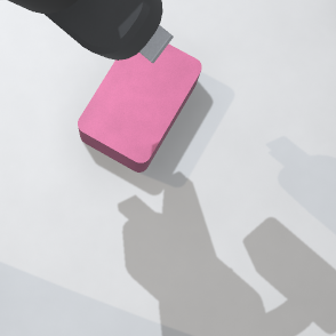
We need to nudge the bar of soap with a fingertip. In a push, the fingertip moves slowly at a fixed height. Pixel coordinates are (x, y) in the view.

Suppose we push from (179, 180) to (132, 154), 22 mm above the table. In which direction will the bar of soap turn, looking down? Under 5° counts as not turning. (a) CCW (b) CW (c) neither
b
